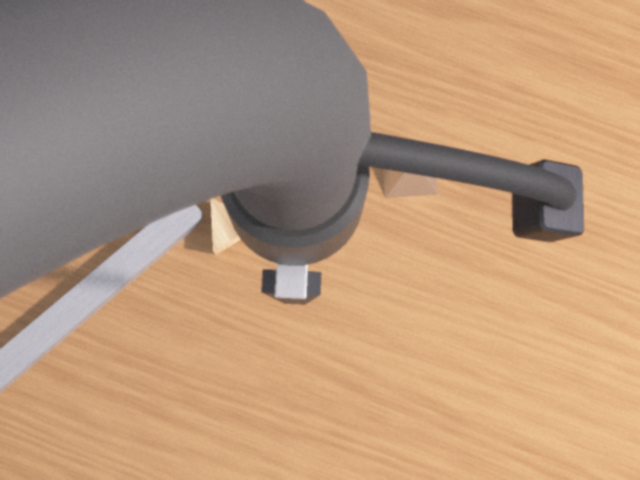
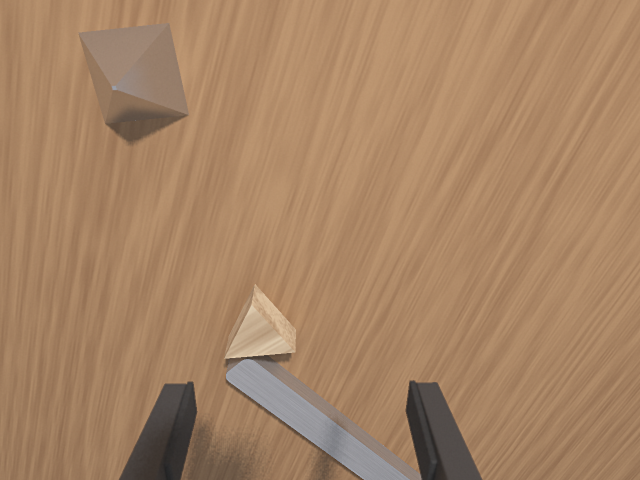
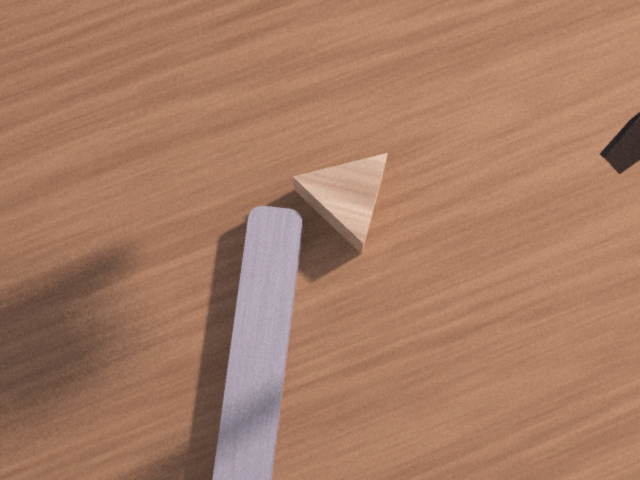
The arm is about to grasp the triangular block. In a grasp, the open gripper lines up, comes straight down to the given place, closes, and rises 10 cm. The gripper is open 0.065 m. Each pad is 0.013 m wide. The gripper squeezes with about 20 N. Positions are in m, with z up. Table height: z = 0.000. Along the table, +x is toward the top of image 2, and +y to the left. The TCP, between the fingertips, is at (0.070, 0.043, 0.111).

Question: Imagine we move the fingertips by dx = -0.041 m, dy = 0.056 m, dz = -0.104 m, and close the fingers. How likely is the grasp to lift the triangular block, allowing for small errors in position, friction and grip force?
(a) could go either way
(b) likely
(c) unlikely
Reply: c

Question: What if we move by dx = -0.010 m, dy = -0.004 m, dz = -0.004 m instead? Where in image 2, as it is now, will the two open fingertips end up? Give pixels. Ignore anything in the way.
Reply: (213, 410) and (414, 409)

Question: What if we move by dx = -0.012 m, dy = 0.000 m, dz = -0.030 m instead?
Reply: (214, 360) and (389, 359)

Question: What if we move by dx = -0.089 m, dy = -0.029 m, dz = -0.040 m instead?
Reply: (297, 474) and (437, 473)
